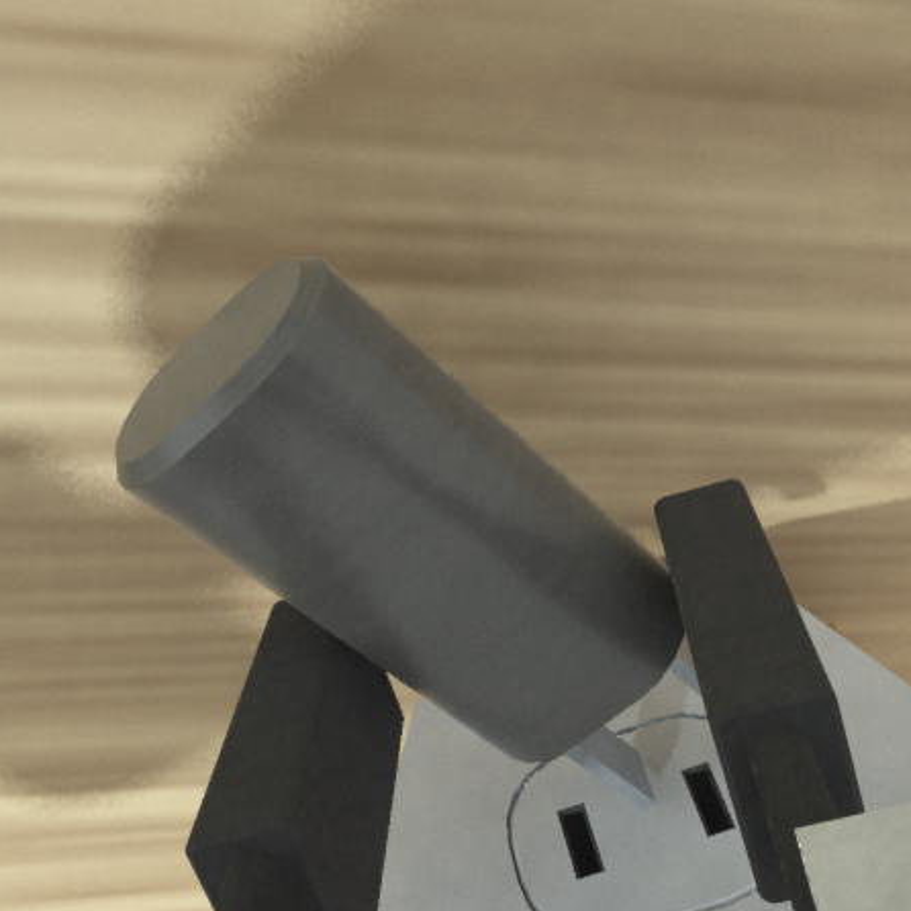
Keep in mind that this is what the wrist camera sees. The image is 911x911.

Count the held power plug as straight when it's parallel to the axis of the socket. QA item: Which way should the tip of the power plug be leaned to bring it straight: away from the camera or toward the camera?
The tip should be leaned 3° away from the camera.
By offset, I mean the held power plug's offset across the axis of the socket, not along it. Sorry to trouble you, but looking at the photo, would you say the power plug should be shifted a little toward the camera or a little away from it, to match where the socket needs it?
toward
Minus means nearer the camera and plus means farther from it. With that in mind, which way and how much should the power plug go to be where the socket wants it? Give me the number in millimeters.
-4 mm
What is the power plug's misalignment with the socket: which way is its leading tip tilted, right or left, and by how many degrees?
Right, 27 degrees
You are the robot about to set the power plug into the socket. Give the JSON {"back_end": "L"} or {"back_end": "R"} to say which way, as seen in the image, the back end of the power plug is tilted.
{"back_end": "L"}
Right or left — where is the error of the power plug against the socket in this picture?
Right
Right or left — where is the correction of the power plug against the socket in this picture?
Left
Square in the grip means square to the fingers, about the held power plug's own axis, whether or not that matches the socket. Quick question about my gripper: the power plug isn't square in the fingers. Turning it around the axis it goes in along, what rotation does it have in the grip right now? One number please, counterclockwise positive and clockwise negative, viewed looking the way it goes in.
6°
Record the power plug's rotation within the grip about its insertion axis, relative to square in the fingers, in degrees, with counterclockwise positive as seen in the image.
+6°
